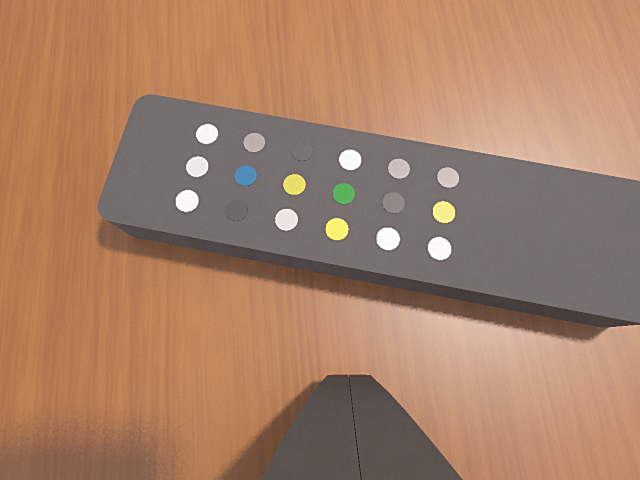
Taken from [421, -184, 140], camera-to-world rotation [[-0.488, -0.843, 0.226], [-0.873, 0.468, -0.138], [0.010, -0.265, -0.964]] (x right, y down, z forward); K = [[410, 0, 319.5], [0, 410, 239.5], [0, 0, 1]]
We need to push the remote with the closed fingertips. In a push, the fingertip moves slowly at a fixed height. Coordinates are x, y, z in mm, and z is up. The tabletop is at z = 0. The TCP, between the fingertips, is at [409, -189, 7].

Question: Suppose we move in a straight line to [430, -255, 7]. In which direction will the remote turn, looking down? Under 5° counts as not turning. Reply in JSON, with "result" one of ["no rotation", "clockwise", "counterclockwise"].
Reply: {"result": "counterclockwise"}

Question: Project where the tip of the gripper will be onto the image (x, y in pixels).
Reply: [484, 222]

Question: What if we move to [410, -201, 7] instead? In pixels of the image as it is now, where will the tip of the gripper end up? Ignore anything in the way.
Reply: [380, 358]

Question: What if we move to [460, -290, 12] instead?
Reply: [519, 104]
